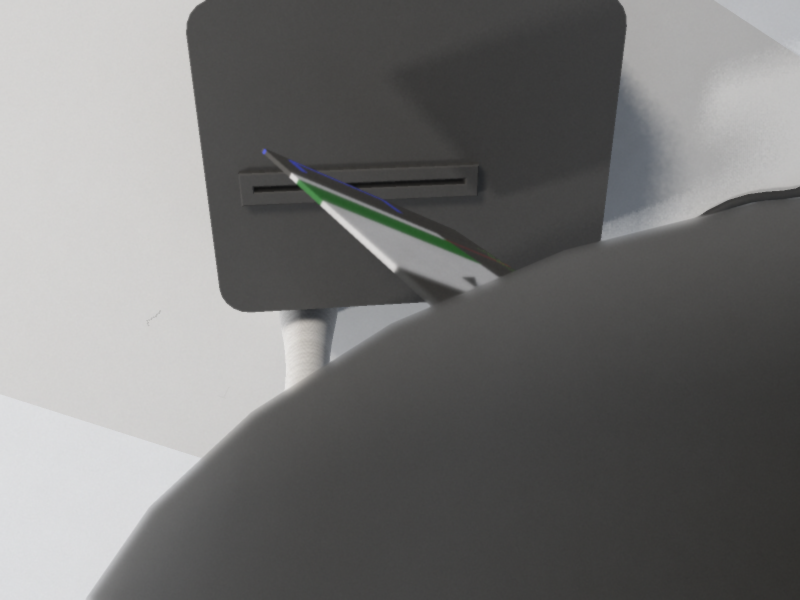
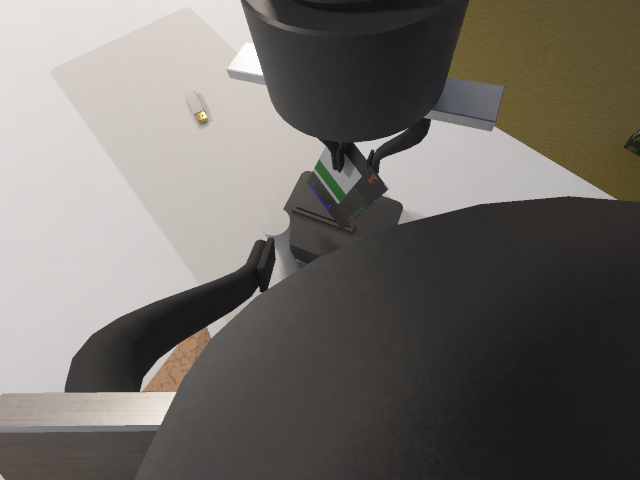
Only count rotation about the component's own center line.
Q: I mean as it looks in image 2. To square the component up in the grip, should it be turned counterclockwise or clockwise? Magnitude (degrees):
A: 29° counterclockwise
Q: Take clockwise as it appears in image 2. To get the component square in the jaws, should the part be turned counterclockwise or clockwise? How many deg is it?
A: 29° counterclockwise
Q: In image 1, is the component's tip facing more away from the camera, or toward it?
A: away
